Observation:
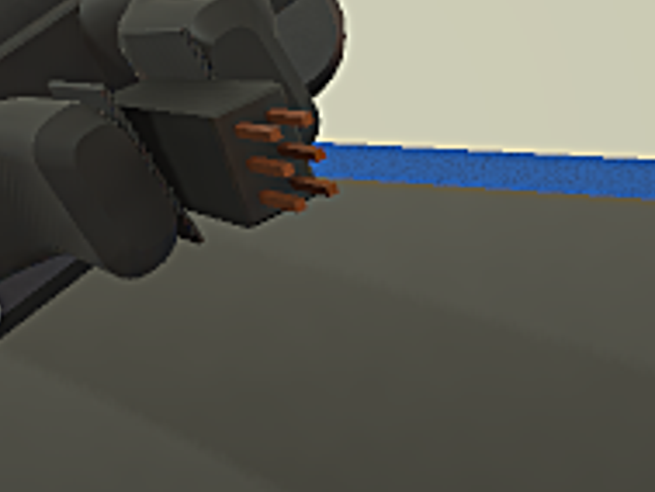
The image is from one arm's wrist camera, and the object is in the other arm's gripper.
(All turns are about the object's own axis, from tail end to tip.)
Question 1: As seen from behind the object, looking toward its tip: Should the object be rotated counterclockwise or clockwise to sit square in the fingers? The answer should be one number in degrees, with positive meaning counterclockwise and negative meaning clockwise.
-12
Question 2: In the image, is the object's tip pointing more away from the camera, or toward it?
Toward
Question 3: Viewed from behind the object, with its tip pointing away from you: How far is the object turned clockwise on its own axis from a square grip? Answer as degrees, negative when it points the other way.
-12
